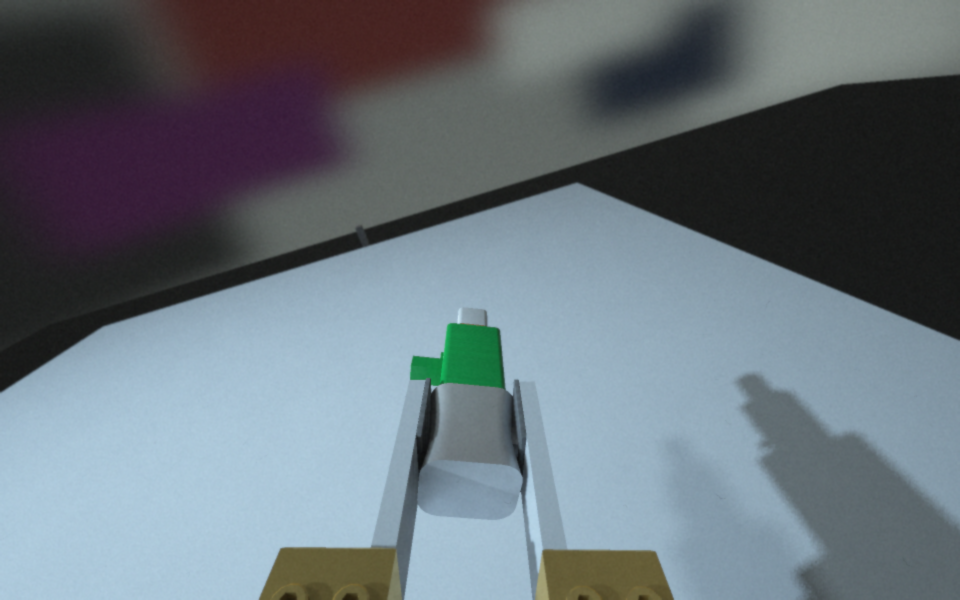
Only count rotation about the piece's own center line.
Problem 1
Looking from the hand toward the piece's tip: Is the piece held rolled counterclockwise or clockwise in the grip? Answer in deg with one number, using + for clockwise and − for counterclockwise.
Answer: 6
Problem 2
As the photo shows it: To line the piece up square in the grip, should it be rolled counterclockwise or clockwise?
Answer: Counterclockwise
